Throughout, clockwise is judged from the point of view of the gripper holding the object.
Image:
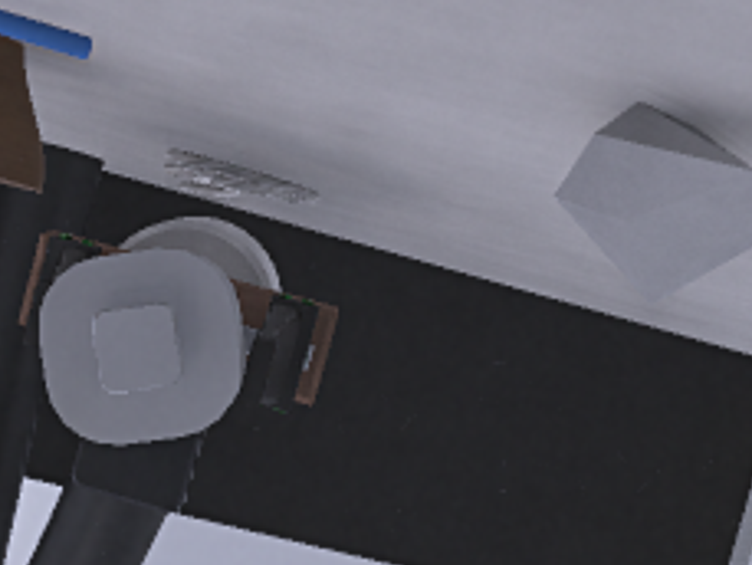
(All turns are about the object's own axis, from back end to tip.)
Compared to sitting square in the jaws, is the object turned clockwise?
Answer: yes
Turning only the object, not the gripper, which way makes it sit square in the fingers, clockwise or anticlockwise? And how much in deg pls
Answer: anticlockwise, 23.5°
